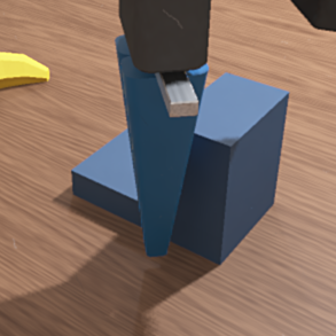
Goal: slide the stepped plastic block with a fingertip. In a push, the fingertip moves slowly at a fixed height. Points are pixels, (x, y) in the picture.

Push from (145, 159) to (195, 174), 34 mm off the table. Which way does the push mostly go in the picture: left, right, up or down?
right

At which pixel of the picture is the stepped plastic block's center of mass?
(199, 169)

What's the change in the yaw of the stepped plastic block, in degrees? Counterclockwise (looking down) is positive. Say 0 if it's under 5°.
20
